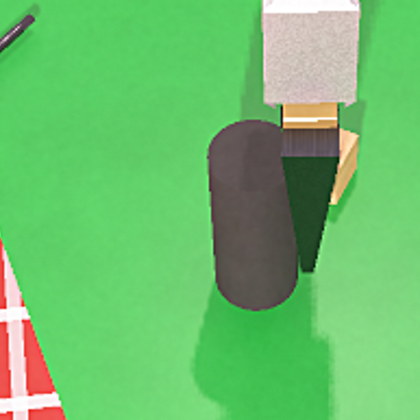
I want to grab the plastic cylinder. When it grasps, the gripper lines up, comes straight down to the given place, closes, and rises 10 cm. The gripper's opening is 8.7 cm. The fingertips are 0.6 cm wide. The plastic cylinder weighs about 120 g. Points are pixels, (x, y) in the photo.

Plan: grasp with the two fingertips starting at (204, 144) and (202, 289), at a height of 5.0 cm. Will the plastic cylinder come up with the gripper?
No.
